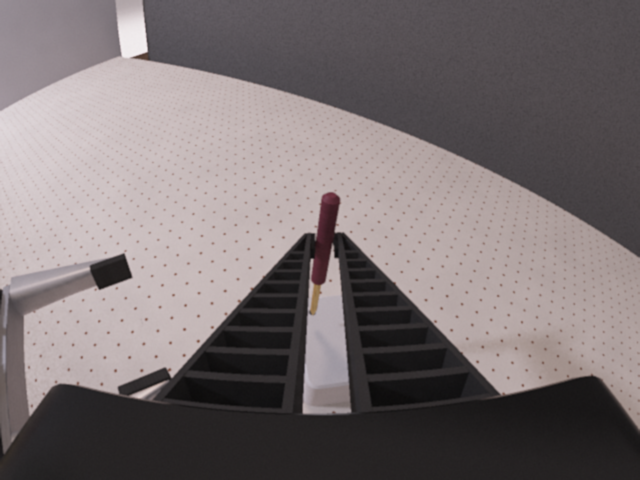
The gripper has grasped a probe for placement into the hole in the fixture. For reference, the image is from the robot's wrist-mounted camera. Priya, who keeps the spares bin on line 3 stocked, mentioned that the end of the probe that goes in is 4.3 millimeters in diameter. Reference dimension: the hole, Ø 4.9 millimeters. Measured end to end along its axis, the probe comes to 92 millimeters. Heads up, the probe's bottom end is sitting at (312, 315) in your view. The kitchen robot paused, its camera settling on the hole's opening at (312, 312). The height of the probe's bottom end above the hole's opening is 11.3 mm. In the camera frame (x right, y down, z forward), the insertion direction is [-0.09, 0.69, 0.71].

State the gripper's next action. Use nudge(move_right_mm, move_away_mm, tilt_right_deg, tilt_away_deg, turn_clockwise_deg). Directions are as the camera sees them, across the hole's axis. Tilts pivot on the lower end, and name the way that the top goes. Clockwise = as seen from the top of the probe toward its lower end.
nudge(-0.3, 9.3, -1, -3, 0)
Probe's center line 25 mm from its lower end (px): (316, 291)
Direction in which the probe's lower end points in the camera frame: [-0.10, 0.72, 0.68]
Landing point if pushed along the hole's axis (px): (311, 323)
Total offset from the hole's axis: 9 mm
